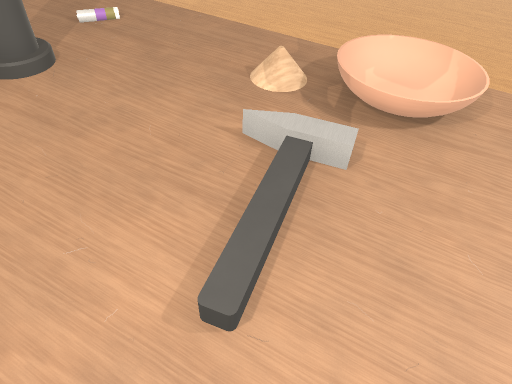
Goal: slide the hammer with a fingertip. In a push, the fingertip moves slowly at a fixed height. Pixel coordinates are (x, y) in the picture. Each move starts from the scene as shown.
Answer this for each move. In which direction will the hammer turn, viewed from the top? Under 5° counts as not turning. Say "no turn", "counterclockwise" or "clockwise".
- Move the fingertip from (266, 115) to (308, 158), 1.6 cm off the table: counterclockwise
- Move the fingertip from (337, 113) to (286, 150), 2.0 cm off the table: no turn
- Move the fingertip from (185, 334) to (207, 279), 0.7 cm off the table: no turn
